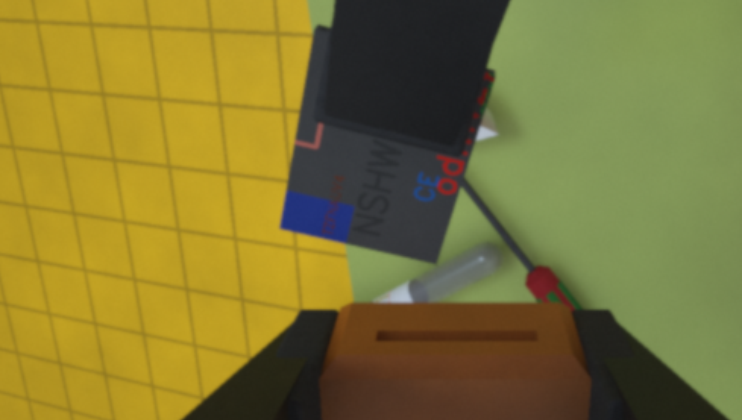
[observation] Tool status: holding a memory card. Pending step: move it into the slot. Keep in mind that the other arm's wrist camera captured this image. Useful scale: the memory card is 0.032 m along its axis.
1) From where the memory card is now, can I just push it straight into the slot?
No. Tilt the memory card's tail end 14° left and 12° away from the camera, pivoting on its leading end. Shift the memory card 0.0145 m right and 0.0040 m toward the camera. Then guide it straight in.
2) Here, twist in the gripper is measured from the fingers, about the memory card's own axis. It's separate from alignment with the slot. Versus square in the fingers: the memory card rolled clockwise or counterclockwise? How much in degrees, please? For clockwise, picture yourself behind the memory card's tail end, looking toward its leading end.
Counterclockwise, 1°
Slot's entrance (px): (457, 336)
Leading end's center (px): (359, 243)
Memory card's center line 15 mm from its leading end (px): (380, 160)
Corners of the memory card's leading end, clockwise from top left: (282, 221), (436, 256), (436, 265), (279, 229)
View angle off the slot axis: 57°
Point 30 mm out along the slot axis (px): (457, 150)
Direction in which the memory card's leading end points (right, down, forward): [-0.26, 0.85, 0.47]
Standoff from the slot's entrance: 0.0143 m
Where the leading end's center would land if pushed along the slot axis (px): (363, 325)
